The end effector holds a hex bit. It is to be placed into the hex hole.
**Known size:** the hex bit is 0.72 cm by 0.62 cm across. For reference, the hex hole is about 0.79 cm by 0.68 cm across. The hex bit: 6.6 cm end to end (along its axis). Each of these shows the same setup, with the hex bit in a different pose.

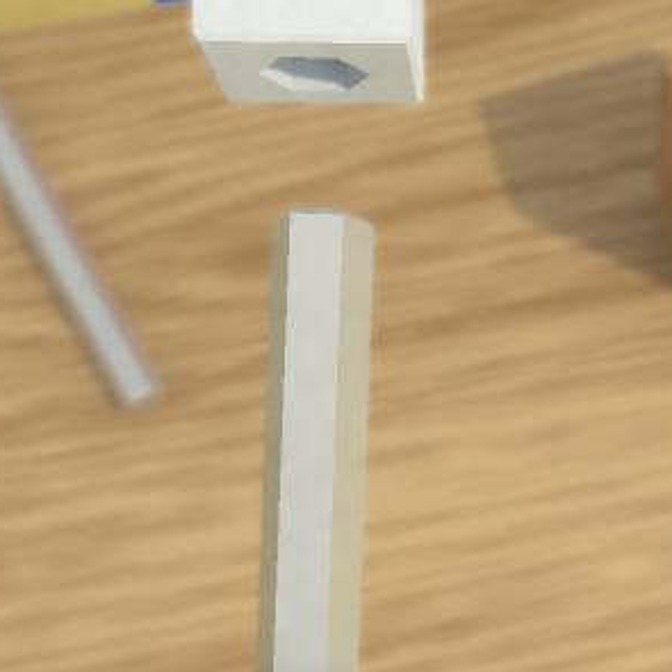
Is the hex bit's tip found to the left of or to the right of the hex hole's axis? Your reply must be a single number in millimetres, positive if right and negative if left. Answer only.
0.7

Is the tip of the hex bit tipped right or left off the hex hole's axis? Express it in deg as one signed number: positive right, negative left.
2

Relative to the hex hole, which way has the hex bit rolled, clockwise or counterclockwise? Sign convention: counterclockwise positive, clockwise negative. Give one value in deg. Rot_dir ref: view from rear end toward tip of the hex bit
2

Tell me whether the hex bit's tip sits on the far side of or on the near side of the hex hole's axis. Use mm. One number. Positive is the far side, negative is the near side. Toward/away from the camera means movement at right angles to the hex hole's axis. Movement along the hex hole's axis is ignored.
-1.9

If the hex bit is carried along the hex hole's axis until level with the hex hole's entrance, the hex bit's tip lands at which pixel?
(324,65)

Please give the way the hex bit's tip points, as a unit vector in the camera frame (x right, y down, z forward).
[0.04, -1.00, -0.01]

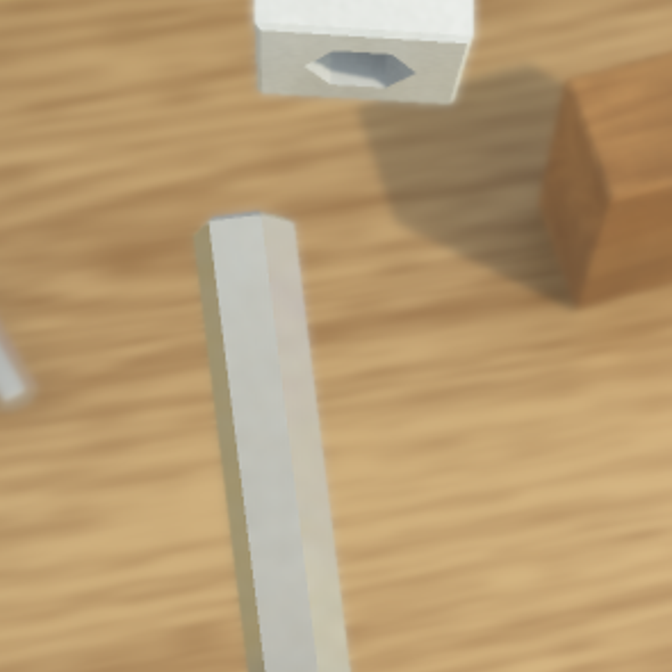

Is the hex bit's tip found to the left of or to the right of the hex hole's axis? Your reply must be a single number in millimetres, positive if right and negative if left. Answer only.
-8.1

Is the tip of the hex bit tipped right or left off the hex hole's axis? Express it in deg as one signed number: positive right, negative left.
-7

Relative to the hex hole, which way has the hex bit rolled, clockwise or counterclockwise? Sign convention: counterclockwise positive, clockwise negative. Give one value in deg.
10

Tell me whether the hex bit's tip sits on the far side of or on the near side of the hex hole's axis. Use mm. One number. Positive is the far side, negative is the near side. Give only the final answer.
-0.2

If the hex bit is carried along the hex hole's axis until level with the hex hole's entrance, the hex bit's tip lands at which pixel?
(243,62)

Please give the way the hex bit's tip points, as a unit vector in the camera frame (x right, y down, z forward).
[-0.12, -0.99, 0.00]

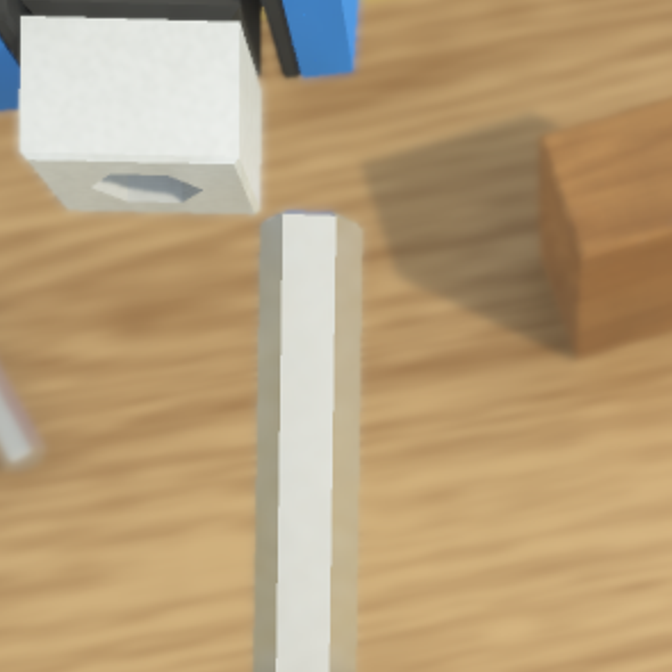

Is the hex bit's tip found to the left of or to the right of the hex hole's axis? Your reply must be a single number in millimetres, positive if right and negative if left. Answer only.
11.4

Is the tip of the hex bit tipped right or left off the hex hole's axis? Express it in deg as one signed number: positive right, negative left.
1

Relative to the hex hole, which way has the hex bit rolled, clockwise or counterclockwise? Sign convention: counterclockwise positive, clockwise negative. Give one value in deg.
-2

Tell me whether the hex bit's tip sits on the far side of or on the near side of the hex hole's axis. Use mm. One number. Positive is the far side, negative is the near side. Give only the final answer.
-4.6

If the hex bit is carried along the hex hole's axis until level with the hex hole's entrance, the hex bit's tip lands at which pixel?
(311,179)

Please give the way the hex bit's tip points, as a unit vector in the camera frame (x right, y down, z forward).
[0.01, -1.00, 0.01]

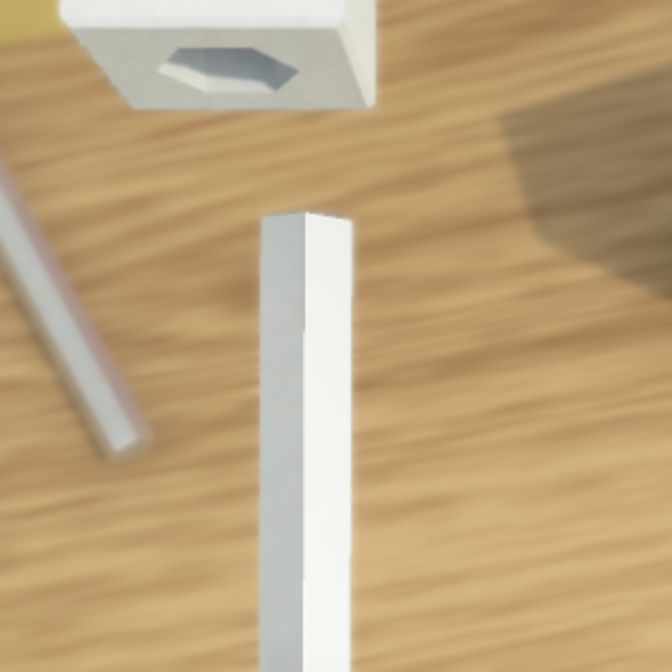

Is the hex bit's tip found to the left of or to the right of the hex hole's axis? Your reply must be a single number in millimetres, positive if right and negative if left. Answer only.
4.8

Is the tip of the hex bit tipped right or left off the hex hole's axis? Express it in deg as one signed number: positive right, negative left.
0

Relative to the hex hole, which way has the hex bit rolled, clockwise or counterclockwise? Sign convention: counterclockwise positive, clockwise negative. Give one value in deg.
23

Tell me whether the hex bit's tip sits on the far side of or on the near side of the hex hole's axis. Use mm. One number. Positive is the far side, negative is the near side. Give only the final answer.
25.6

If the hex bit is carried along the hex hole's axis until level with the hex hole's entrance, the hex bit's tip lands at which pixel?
(307,202)

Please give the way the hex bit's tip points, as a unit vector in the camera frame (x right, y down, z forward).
[0.00, -1.00, 0.01]

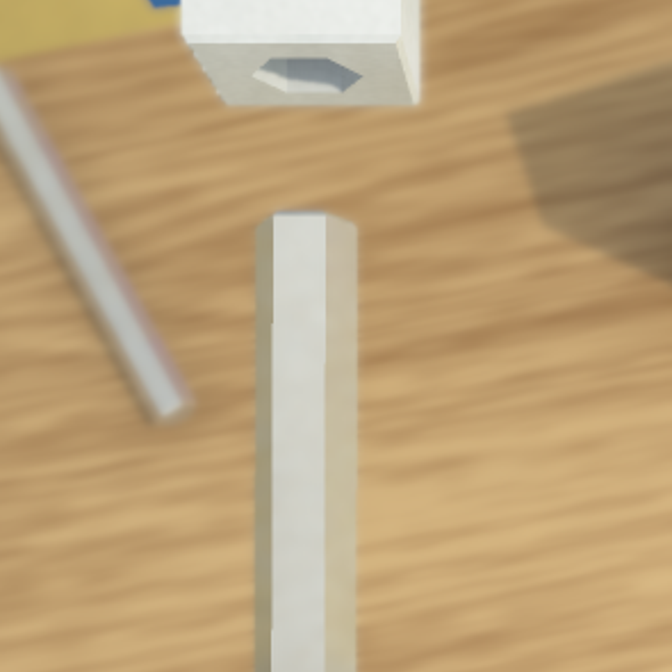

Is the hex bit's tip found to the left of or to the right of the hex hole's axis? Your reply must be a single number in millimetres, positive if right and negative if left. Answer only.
0.0

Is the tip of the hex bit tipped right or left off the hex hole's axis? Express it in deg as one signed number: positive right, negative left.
0

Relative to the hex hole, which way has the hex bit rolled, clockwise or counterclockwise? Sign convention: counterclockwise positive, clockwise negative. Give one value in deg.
0

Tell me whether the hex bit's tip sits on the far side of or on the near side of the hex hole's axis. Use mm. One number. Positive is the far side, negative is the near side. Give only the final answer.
0.0

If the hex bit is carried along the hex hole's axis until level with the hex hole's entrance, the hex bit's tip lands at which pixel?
(307,76)

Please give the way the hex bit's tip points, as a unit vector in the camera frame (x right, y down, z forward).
[0.00, -1.00, 0.02]

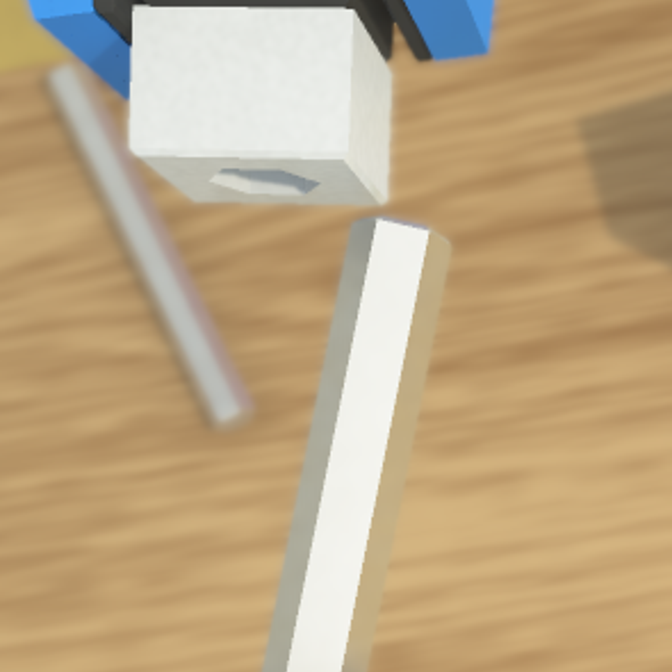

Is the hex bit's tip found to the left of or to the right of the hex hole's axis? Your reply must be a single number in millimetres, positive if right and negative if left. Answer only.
9.6

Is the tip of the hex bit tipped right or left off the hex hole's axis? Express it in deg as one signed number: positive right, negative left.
9

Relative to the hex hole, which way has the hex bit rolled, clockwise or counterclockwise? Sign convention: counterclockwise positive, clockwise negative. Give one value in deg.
-12

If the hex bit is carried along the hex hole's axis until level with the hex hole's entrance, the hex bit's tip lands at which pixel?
(404,192)

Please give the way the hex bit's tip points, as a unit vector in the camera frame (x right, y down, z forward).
[0.20, -0.98, -0.01]

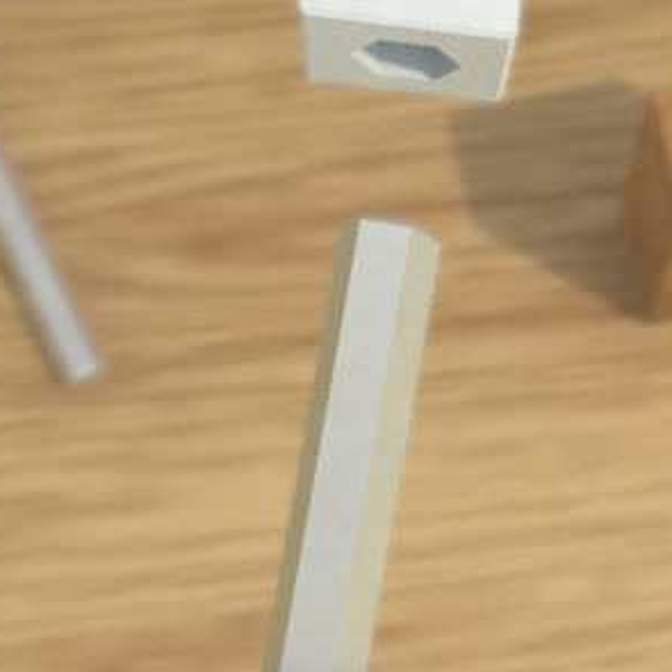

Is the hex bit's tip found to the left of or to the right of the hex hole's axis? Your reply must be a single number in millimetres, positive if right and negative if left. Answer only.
-0.1

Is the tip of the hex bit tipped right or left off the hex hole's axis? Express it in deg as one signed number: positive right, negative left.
6

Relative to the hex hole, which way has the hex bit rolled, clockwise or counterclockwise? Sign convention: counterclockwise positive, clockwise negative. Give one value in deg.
7

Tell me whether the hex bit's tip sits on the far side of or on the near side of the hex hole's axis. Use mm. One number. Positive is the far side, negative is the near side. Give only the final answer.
0.0

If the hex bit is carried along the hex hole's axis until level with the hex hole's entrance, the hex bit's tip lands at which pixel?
(405,60)

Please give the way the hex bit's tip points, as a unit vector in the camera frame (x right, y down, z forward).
[0.17, -0.98, 0.04]

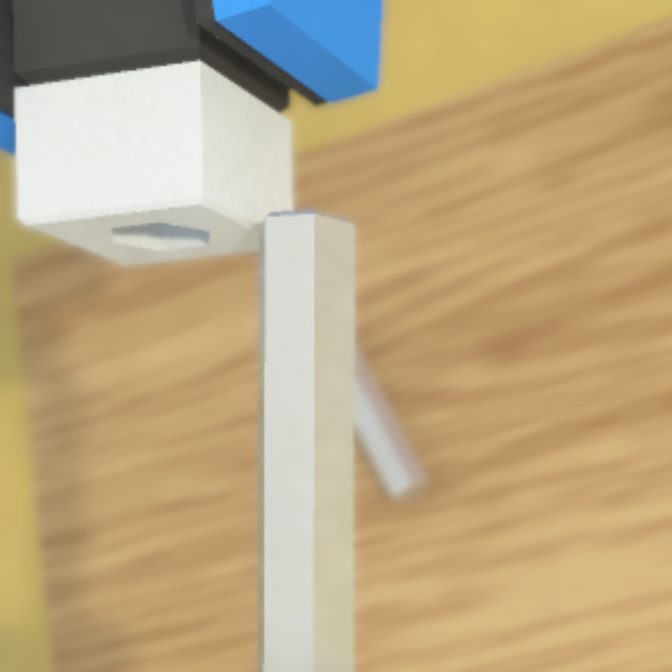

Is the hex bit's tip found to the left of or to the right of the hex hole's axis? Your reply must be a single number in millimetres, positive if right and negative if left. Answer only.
10.2

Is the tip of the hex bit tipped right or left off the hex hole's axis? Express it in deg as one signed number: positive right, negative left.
2

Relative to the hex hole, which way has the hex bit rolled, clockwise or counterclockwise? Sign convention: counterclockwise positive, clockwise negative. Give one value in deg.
-5

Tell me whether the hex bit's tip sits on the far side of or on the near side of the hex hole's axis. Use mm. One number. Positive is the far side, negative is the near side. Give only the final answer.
-6.1

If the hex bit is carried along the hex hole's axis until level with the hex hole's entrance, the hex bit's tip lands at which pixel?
(306,217)

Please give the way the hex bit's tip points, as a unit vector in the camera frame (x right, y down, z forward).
[0.00, -1.00, 0.02]
